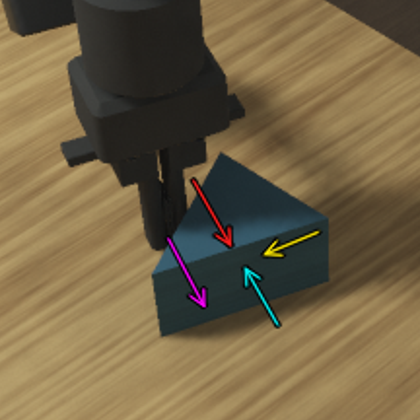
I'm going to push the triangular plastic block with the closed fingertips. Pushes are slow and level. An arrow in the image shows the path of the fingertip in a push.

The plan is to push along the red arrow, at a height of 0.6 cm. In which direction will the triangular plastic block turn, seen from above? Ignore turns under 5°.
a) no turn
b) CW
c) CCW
b
